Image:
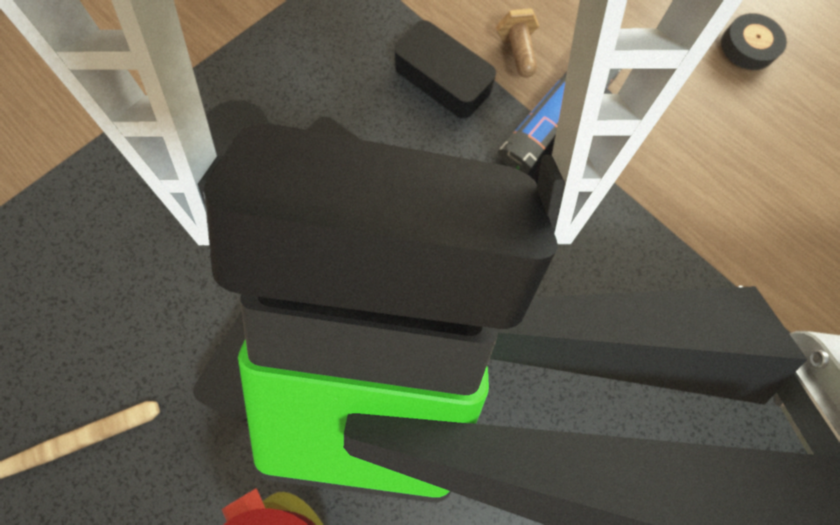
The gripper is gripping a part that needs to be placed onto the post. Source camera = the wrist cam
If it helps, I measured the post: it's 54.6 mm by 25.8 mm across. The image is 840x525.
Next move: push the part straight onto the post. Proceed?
Not yet. Swing the part's rear end 3° left, pivoting on its leading end. Turn it 4° clockwise, as seen from its rear end. Shift the part 3.2 mm to the far side. Then guide it straight on.

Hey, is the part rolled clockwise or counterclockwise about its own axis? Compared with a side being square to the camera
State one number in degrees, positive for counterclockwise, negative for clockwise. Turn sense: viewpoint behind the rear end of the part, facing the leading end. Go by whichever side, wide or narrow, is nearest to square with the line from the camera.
+3

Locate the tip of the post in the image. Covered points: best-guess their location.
[376, 285]

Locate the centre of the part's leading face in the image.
[378, 258]

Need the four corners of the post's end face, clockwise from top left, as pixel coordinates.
[273, 233], [493, 267], [499, 346], [234, 307]

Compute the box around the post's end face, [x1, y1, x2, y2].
[234, 233, 499, 346]

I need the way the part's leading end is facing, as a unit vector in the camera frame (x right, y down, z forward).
[-0.19, 0.75, 0.63]

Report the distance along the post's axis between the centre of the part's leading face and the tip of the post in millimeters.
10.4 mm

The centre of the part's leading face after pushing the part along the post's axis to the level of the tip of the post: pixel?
[374, 294]

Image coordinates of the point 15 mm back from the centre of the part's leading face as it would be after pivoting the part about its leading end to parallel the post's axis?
[384, 196]

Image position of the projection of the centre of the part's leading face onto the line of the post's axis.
[380, 248]
